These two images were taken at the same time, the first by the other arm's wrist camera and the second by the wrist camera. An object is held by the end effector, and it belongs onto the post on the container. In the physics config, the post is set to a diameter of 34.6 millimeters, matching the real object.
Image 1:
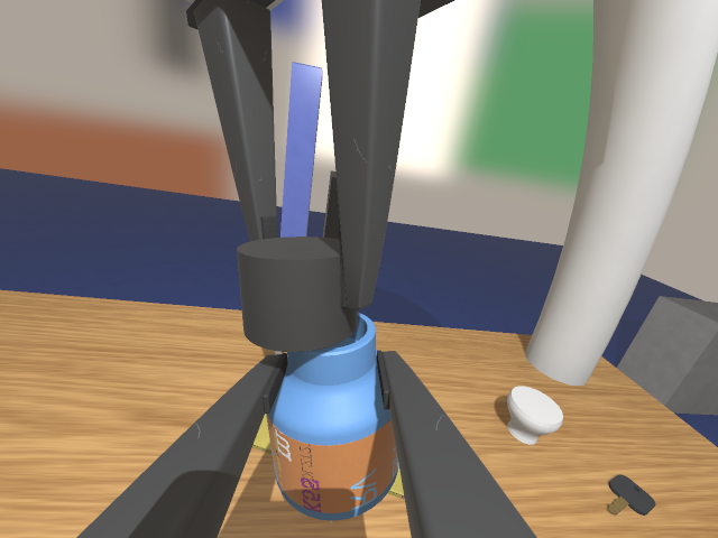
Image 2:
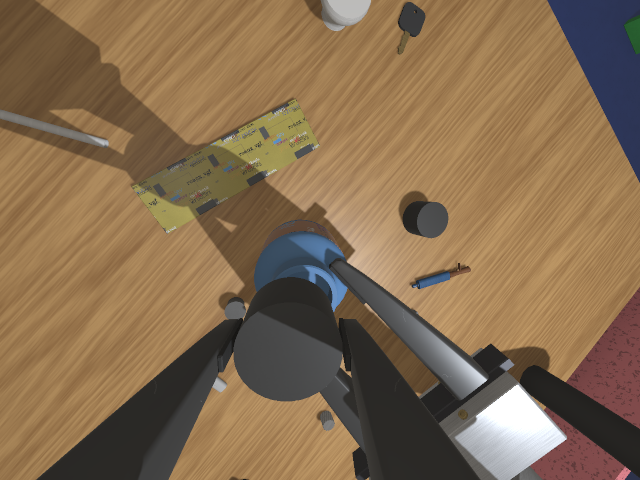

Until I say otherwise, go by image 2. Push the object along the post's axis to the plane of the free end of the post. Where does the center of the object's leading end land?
(290, 314)
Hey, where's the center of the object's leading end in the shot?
(290, 317)
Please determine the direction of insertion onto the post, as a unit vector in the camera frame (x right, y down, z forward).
[-0.09, -0.25, 0.96]
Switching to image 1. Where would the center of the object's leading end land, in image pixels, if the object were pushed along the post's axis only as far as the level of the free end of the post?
(302, 330)
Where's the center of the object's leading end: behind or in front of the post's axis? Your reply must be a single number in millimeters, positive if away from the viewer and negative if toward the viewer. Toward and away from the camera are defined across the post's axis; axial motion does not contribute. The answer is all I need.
0
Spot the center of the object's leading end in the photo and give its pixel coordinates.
(302, 323)
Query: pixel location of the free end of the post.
(330, 327)
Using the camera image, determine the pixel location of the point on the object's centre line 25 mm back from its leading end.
(300, 259)
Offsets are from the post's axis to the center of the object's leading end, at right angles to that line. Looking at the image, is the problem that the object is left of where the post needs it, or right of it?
It's left of it.
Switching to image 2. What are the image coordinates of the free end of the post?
(303, 298)
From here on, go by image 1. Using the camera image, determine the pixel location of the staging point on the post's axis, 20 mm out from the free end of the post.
(328, 279)
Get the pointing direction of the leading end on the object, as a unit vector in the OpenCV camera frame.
[-0.02, 0.96, 0.26]
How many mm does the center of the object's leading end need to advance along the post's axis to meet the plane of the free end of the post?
3 mm
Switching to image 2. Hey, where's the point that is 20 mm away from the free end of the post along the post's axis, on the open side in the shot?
(305, 320)
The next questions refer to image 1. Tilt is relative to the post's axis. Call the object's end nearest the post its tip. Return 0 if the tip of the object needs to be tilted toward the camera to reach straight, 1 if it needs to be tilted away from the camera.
1
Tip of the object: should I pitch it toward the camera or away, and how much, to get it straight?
Away, 3°
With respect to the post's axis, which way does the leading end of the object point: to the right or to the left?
Left
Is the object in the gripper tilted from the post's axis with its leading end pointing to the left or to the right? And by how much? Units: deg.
Left, 3°
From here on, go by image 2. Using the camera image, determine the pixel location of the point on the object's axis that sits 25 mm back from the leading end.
(289, 346)
